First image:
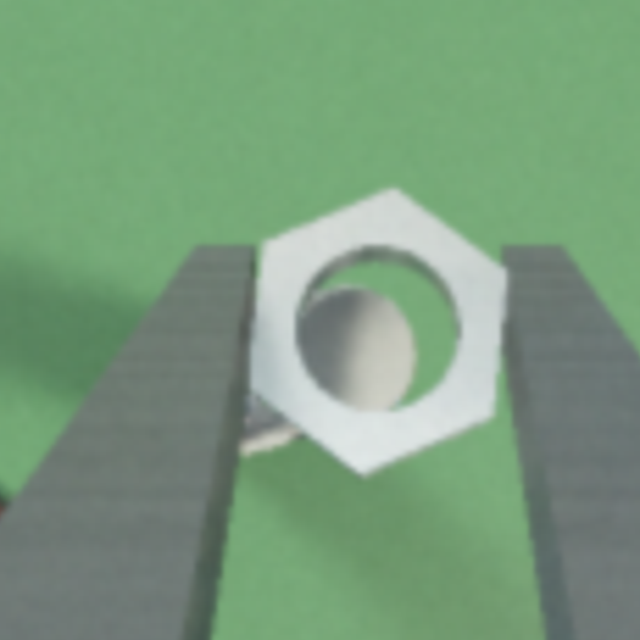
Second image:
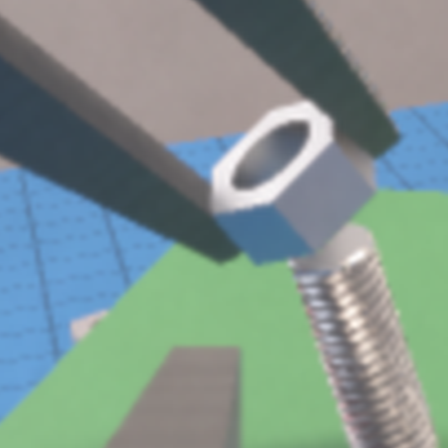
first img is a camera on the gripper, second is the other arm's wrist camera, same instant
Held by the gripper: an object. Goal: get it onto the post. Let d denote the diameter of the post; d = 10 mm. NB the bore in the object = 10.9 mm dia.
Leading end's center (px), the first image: (377, 341)
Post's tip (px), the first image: (354, 353)
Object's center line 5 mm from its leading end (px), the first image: (377, 333)
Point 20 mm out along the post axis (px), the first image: (460, 316)
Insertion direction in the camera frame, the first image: [-0.34, 0.28, 0.90]
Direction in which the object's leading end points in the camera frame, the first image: [0.00, 0.28, 0.96]
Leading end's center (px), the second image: (317, 208)
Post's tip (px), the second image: (329, 246)
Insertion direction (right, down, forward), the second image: [0.27, 0.87, 0.41]
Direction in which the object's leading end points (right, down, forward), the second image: [0.58, 0.71, 0.40]
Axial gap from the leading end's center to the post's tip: 4.9 mm
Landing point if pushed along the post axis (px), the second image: (329, 245)
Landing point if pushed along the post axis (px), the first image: (353, 349)

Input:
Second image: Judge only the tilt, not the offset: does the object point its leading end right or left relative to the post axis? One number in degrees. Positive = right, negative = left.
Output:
20

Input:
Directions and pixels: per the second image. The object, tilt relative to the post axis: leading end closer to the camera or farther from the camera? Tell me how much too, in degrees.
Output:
0 degrees
